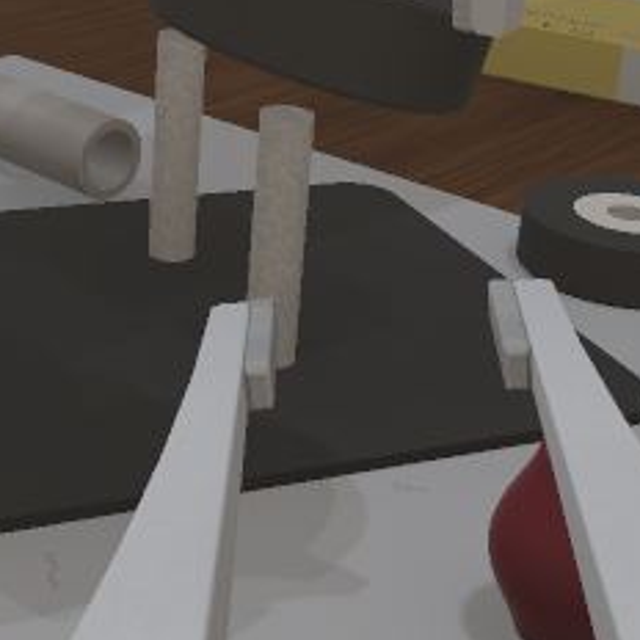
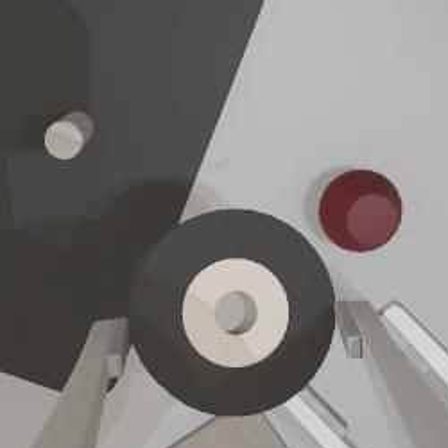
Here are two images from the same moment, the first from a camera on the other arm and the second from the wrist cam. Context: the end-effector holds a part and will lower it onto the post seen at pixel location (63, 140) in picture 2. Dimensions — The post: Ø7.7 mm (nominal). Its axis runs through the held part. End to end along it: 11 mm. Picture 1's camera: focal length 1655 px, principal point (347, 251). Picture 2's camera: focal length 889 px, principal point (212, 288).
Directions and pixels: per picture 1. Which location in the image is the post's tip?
(287, 113)

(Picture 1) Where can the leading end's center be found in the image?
(307, 54)

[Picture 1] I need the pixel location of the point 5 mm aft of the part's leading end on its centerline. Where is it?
(321, 11)

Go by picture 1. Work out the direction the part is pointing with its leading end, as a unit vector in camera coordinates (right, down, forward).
[-0.32, 0.91, 0.27]

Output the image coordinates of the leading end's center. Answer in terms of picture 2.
(224, 310)

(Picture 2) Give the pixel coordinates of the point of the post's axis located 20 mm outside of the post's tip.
(53, 149)

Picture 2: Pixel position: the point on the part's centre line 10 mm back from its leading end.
(235, 312)

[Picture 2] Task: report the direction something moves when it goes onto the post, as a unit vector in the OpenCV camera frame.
[-0.07, -0.25, 0.97]

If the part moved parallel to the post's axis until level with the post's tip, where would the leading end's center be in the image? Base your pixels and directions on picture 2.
(216, 284)

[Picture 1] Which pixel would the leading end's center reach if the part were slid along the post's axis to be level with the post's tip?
(293, 228)

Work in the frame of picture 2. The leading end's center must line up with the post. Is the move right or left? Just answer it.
left

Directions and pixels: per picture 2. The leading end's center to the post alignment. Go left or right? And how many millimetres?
31.5 mm left

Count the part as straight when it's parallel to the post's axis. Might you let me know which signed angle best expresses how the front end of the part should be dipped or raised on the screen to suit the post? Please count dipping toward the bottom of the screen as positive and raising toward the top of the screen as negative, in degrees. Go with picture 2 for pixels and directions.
-13°

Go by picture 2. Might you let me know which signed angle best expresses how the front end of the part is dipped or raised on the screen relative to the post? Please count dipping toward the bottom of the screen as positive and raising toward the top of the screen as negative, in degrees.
+13°

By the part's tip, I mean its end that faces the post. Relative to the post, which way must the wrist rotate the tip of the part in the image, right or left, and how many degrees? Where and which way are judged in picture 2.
Right, 6 degrees

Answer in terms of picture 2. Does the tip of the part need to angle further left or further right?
Further right

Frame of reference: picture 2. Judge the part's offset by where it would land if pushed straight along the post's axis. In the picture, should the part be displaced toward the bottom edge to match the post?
No

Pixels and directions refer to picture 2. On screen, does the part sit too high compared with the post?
No

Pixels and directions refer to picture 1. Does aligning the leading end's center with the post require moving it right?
no

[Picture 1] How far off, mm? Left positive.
-1.9 mm

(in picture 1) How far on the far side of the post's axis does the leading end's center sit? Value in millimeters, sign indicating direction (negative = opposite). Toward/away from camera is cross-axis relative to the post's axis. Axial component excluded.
-44.1

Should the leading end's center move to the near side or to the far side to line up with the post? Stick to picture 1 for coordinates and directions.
far side
